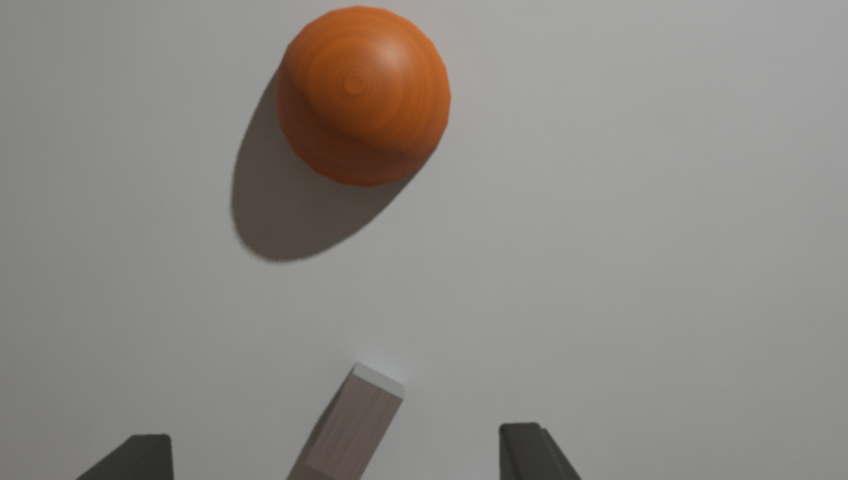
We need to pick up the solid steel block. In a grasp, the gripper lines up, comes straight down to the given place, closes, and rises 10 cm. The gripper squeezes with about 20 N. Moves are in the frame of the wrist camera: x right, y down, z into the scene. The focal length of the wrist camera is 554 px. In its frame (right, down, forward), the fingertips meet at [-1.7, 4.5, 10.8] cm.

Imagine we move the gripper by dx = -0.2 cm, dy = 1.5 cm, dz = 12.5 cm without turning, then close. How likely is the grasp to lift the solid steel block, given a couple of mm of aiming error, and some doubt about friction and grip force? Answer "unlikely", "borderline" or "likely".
borderline
